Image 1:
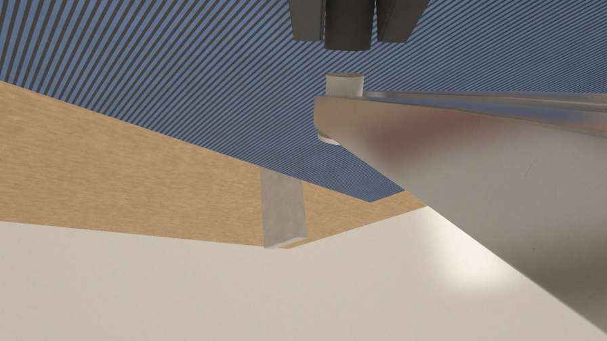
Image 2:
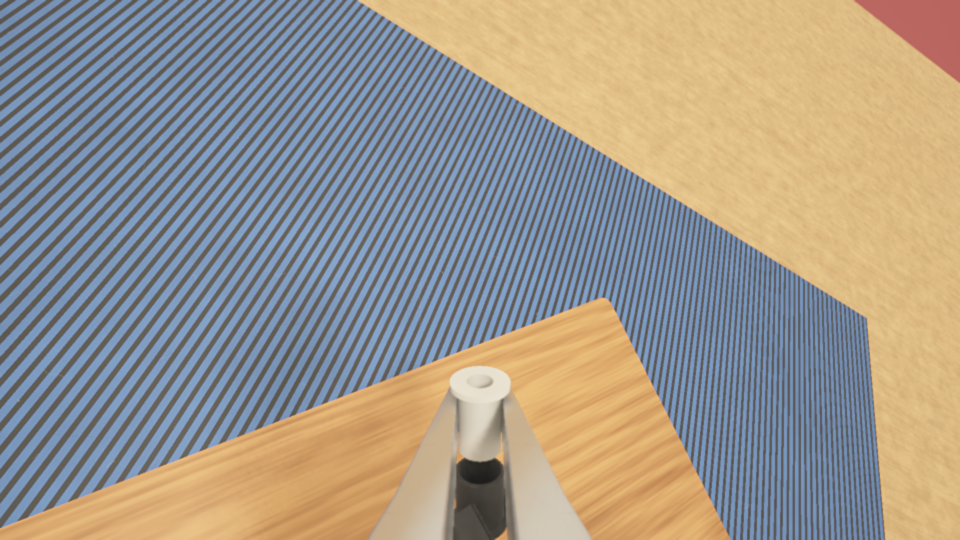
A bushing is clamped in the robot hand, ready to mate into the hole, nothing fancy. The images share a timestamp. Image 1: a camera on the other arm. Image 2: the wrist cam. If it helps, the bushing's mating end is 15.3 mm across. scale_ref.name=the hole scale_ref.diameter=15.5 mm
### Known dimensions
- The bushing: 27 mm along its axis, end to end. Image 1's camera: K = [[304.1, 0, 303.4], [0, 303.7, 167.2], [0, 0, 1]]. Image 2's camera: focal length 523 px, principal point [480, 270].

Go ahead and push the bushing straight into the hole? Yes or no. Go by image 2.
Yes. It's lined up and straight, so guide it straight in.
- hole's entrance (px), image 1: [347, 49]
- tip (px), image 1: [345, 74]
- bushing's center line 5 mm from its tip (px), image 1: [344, 87]
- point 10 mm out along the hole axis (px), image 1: [345, 75]
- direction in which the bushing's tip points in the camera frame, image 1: [0.02, -0.91, -0.41]
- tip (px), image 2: [479, 447]
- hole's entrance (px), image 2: [479, 469]
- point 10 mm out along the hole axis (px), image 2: [479, 446]
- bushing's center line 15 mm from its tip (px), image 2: [480, 410]
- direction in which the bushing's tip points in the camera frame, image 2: [0.00, 0.95, 0.32]
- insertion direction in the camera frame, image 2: [0.00, 0.95, 0.32]
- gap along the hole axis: 9.6 mm
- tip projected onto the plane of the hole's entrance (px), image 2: [479, 469]
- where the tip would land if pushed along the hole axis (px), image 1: [346, 49]
